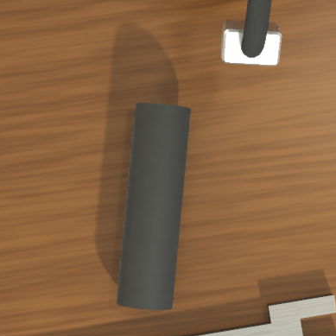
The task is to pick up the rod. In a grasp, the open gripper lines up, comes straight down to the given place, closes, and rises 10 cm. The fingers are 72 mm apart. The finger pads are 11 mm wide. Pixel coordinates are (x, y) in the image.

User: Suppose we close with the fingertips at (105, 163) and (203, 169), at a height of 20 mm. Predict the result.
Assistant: It's held firmly, and lifts cleanly.
